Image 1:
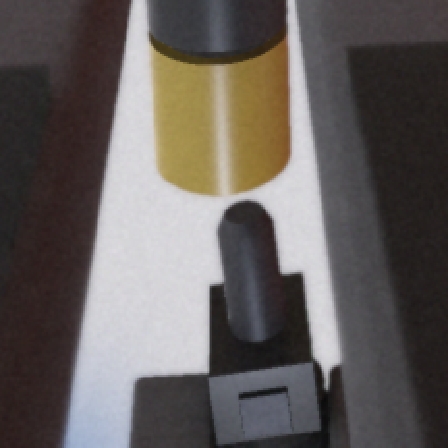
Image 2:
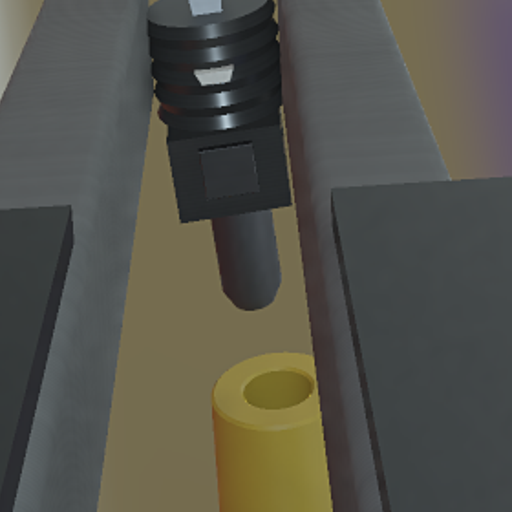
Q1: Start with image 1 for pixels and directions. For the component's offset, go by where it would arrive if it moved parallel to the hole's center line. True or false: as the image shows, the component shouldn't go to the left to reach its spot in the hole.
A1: False

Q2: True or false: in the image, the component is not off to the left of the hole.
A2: True

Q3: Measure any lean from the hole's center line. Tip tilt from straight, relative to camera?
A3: 2° away from the camera.

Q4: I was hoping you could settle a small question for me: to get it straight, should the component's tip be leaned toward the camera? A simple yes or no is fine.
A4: Yes

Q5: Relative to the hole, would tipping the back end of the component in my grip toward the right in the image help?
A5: No

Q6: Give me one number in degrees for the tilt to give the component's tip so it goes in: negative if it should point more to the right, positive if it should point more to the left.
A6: -5°

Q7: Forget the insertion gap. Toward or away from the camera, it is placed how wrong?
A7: Too far away from the camera
